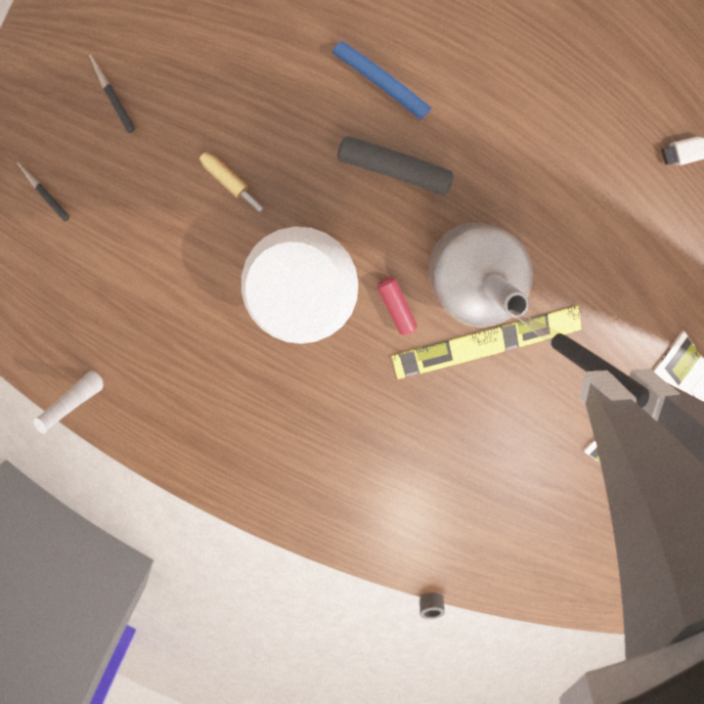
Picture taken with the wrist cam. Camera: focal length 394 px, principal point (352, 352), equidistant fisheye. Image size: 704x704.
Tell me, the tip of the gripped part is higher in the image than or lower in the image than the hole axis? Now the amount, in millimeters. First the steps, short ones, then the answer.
Tip at (510, 310), hole at (516, 305)
Gap along the axis ≈ 1.3 mm
Pushed straight in, it lands at (509, 309)
Its miss has a component of 5.2 px down in the image
Scale that way ≈ 2.17 px/mm
Offset = 5.2 / 2.17 = 2.4 mm
Final answer: 2.4 mm lower
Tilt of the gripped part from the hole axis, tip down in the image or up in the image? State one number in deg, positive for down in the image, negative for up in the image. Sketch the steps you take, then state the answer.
Tip at (510, 310)
50 mm back along its center line: (575, 352)
If it were straight, that would be at (554, 354)
The difference has a component of 2.1 px up in the image
At about 2.84 px/mm, that's 2.1 / 2.84 = 0.7 mm
Its tail end leans asin(0.7 / 50) = 1° that way, so its tip points down in the image
Final answer: 1
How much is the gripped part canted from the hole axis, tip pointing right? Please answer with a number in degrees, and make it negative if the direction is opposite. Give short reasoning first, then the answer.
Tip at (510, 310)
50 mm back along its center line: (575, 352)
If it were straight, that would be at (554, 354)
The difference has a component of 21.2 px right
At about 2.55 px/mm, that's 21.2 / 2.55 = 8.3 mm
Its tail end leans asin(8.3 / 50) = 10° that way, so its tip points left
Final answer: -10
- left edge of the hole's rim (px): (507, 304)
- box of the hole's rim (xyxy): [507, 295, 526, 315]
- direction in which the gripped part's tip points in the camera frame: [-0.10, -0.37, 0.92]
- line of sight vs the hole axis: 25°
